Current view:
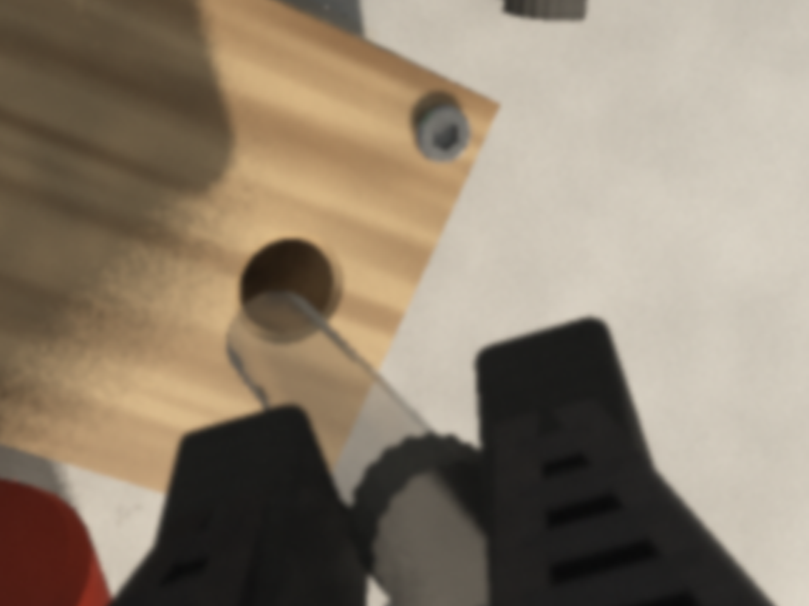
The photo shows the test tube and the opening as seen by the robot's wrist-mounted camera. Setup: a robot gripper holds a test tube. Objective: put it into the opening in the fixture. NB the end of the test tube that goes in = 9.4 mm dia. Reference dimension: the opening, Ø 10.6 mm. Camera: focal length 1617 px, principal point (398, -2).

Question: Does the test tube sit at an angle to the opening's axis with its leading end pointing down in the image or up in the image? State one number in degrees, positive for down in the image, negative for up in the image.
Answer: 1
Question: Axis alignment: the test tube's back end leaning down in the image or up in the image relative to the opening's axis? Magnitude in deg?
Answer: Up, 1°
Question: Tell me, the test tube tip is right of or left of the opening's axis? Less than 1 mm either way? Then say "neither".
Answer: Left
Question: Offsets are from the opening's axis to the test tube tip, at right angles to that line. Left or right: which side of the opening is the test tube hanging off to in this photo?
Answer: left
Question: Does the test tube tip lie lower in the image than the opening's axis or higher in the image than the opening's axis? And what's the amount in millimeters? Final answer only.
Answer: Higher, 1 mm
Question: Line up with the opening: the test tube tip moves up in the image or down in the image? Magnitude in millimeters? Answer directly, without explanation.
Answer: Down, 1 mm
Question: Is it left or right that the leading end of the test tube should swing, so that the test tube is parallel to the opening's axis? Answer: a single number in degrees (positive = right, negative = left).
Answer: 0
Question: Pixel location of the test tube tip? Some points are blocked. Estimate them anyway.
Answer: (271, 336)
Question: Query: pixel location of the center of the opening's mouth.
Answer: (289, 288)
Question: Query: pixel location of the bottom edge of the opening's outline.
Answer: (289, 336)
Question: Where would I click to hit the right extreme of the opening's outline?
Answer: (336, 282)
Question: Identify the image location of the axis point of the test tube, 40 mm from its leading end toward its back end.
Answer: (425, 511)
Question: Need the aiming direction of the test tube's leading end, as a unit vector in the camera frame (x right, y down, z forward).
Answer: [-0.35, -0.13, 0.93]
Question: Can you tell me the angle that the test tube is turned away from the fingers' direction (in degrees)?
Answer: 24°
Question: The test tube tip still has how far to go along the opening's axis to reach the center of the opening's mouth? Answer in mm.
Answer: 15 mm
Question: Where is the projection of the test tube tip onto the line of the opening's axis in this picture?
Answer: (335, 336)
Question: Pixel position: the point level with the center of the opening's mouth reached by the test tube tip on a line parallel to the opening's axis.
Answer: (229, 286)
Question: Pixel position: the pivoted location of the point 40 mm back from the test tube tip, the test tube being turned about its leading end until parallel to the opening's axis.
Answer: (429, 521)
